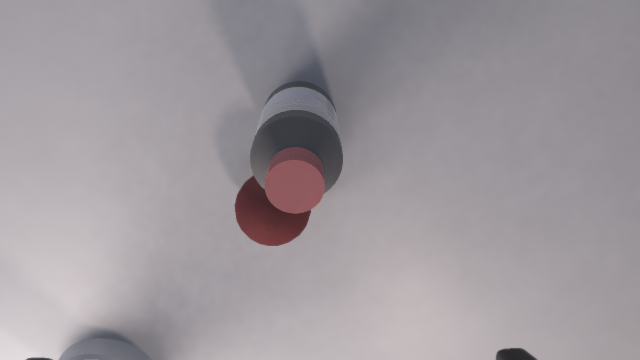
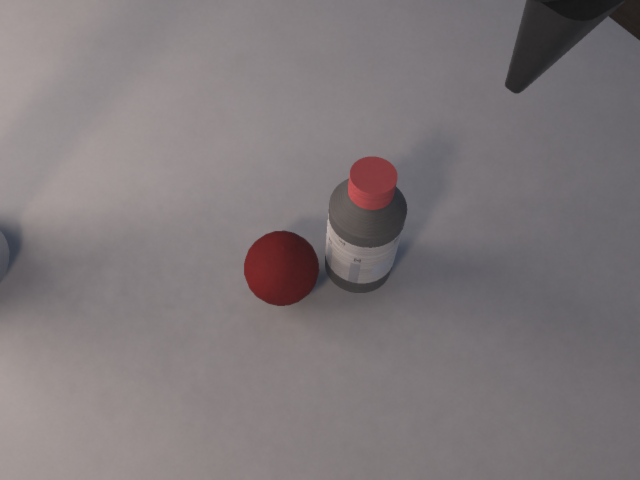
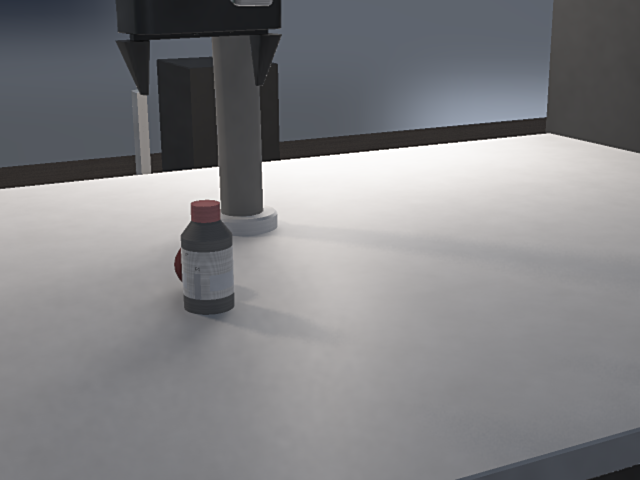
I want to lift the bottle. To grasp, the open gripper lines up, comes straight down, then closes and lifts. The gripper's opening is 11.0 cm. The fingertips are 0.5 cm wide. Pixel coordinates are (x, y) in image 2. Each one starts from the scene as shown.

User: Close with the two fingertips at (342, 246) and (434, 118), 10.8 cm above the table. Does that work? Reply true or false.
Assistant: false

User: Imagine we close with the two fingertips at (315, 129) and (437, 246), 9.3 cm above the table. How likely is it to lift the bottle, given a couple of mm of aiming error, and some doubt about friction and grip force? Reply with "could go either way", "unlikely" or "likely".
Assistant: likely

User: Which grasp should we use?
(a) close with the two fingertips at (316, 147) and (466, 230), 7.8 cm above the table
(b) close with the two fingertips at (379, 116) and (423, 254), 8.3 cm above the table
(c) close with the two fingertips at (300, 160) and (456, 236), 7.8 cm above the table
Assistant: (c)
